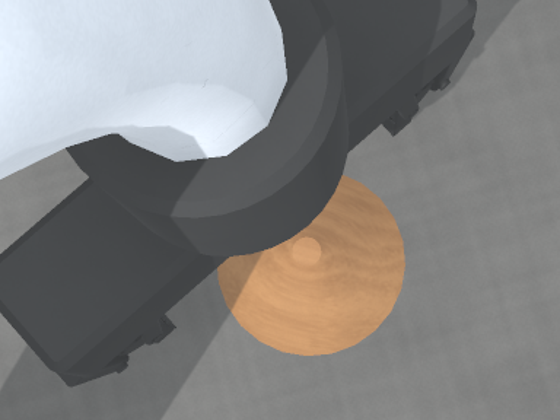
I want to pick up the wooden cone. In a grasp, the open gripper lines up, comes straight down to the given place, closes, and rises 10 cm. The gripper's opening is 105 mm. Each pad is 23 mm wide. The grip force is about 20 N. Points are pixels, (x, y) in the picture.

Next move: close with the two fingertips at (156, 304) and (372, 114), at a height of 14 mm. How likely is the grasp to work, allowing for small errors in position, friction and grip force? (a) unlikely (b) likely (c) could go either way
a
